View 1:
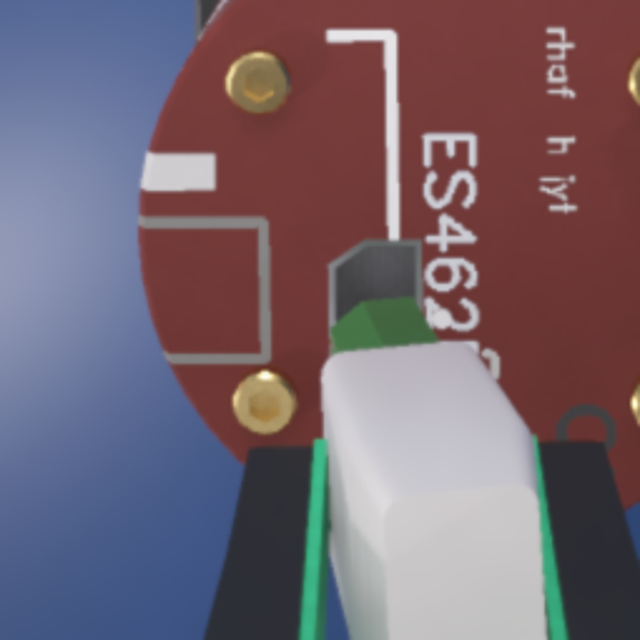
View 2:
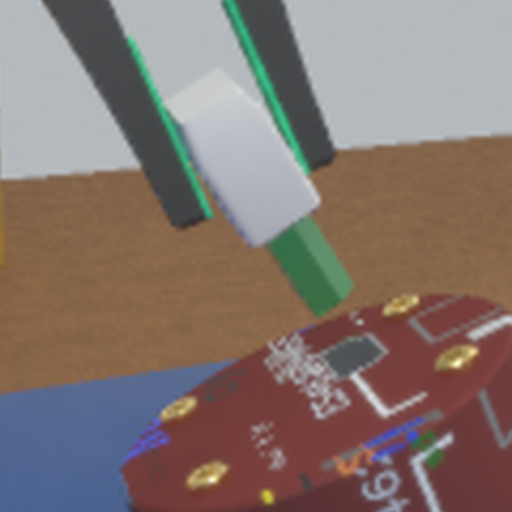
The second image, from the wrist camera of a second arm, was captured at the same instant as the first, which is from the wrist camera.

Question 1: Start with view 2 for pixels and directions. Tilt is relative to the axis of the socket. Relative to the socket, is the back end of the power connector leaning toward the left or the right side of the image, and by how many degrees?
Toward the left side, 9 degrees
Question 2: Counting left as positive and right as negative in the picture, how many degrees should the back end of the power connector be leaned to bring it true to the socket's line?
-9°
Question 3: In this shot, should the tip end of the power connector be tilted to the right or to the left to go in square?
It should be tilted to the left.
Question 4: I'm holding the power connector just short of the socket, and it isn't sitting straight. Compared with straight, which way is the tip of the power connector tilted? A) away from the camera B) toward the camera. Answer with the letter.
A
